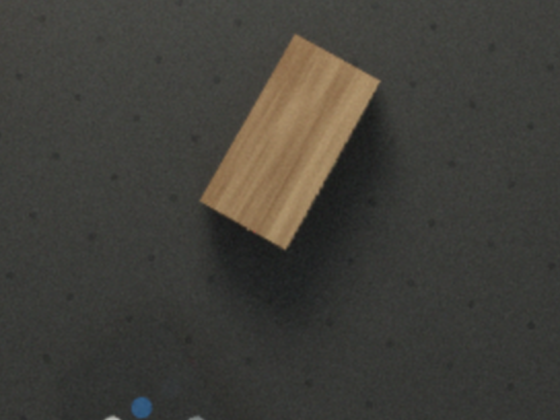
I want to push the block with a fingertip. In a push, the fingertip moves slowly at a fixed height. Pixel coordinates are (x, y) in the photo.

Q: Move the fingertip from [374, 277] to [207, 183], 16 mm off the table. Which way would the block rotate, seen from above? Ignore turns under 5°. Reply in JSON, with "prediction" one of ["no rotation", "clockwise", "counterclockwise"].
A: {"prediction": "clockwise"}
